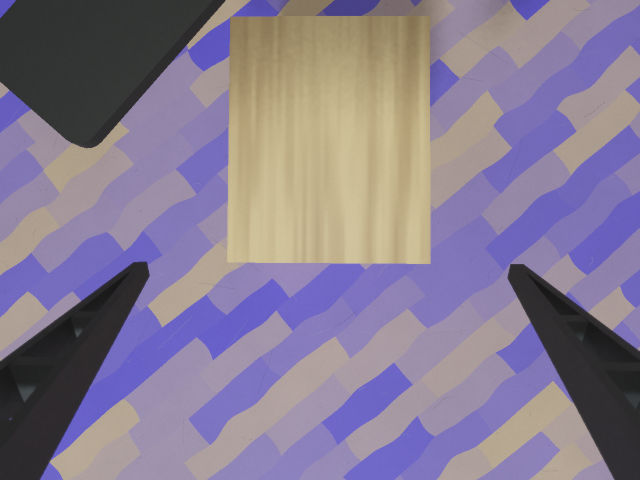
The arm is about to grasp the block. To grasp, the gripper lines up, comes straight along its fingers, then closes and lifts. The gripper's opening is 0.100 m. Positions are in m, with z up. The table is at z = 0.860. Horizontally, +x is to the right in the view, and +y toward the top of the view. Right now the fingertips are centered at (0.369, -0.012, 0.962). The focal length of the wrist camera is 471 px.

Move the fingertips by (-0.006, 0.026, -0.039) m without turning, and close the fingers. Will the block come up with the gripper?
Yes
